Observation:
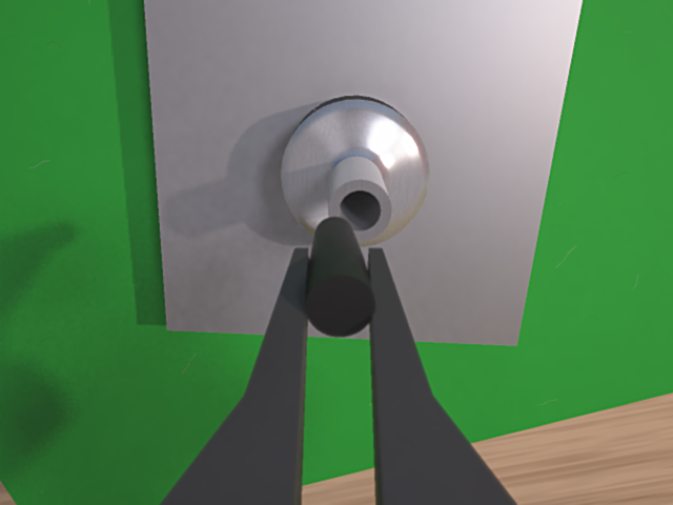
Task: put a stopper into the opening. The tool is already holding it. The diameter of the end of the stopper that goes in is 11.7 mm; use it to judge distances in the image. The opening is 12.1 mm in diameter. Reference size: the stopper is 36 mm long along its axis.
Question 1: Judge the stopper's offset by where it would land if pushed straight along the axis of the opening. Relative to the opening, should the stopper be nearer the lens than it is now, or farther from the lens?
Farther

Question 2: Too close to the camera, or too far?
Too close.

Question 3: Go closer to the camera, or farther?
Farther.

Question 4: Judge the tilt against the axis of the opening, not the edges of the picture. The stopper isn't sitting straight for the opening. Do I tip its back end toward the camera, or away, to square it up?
Toward

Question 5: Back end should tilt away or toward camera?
toward

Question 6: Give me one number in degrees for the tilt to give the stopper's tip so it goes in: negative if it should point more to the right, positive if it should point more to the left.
-2°

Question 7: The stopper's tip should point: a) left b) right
b

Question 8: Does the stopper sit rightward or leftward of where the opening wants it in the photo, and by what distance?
Leftward, 7 mm

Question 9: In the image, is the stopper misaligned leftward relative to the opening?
Yes

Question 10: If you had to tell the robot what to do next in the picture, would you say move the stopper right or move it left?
I'd say move it right.
